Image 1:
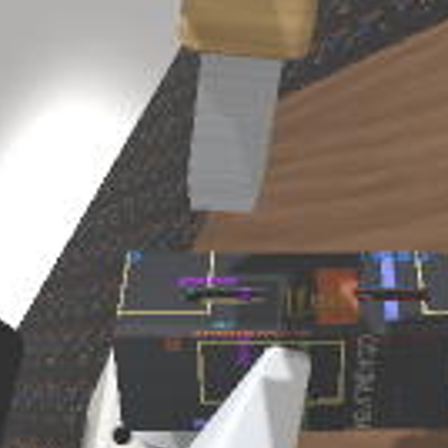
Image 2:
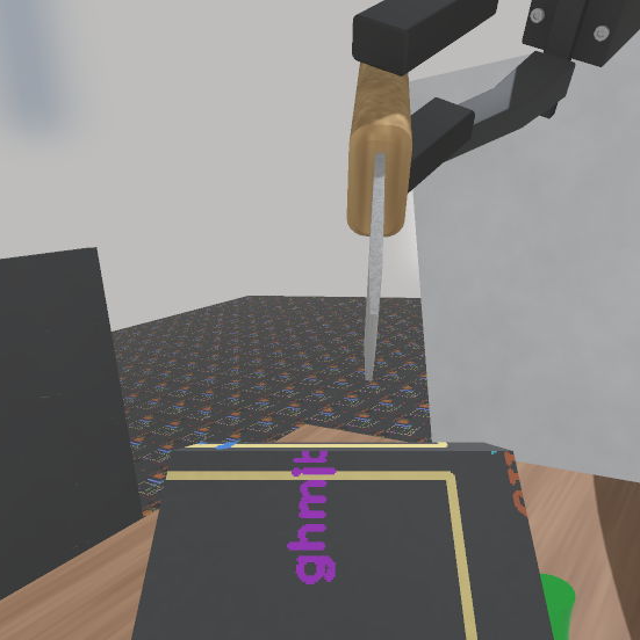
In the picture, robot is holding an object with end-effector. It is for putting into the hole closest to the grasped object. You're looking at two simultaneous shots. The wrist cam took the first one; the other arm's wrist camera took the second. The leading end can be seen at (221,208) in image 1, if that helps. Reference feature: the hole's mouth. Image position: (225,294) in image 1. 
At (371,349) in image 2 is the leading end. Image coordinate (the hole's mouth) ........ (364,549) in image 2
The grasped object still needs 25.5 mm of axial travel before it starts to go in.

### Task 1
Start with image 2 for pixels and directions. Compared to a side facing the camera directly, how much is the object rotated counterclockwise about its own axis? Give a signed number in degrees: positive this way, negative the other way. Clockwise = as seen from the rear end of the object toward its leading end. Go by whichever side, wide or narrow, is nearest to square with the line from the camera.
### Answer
1

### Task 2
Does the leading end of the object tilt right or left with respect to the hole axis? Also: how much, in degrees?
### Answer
left, 3°

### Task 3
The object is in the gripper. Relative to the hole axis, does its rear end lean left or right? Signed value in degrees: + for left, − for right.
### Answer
-3

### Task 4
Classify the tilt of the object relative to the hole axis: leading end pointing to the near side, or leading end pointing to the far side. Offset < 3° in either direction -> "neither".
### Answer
near side

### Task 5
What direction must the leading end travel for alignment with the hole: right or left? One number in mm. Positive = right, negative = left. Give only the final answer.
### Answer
-1

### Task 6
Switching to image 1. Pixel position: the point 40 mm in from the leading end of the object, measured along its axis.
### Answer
(242,51)

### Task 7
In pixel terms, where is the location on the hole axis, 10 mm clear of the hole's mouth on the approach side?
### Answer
(224,260)

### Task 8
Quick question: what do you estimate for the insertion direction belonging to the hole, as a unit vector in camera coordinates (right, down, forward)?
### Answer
[-0.01, 0.86, 0.51]

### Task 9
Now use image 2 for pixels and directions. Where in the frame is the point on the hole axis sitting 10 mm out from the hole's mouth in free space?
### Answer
(362,458)

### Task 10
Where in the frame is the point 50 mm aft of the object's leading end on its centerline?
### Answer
(378,169)

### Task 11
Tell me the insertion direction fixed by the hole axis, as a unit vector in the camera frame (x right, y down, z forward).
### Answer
[0.00, 0.74, -0.67]

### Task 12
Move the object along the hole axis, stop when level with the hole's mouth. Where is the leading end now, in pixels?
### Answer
(379,549)

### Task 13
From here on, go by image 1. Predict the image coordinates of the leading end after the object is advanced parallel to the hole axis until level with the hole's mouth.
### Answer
(224,299)

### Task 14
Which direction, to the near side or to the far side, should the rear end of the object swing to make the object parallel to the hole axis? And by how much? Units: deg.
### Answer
far side, 4°

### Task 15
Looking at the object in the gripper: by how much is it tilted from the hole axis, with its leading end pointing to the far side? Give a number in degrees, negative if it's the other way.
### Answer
4
